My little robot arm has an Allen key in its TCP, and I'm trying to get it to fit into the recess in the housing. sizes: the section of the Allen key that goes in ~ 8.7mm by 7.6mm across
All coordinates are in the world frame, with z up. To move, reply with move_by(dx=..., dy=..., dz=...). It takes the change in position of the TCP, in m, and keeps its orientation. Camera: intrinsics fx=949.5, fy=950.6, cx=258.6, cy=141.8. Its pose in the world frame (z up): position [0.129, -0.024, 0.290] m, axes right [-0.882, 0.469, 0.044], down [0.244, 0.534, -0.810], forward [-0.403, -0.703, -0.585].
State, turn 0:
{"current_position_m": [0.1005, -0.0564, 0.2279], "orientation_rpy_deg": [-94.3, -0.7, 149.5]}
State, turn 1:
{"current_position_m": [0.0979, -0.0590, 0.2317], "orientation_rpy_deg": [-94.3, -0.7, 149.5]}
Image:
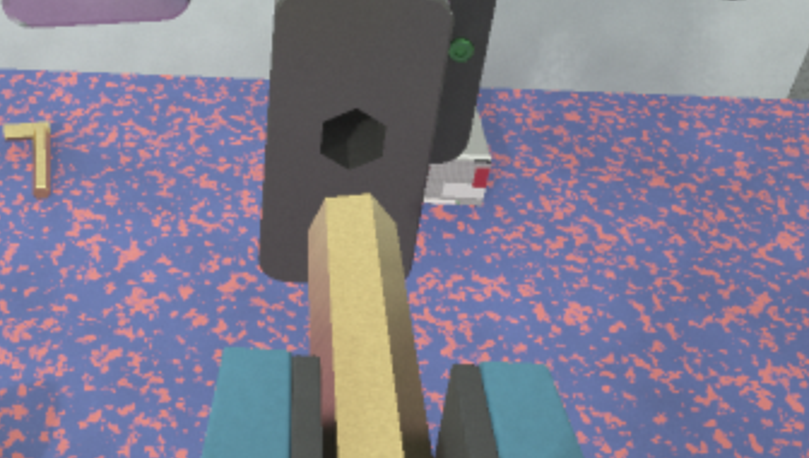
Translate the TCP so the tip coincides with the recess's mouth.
move_by(dx=-0.0136, dy=-0.0197, dz=-0.0066)

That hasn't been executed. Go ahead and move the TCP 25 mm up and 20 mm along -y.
move_by(dx=0.0000, dy=-0.0200, dz=0.0250)
